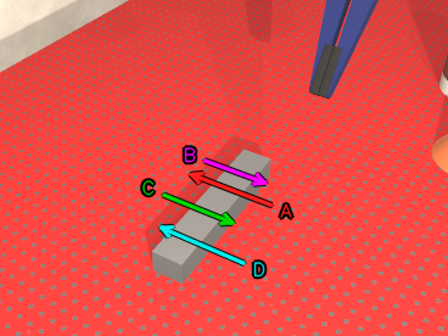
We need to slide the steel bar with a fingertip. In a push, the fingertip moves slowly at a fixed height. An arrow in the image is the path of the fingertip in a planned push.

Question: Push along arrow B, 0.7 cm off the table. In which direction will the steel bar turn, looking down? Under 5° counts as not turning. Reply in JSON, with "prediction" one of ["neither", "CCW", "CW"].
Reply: {"prediction": "CW"}
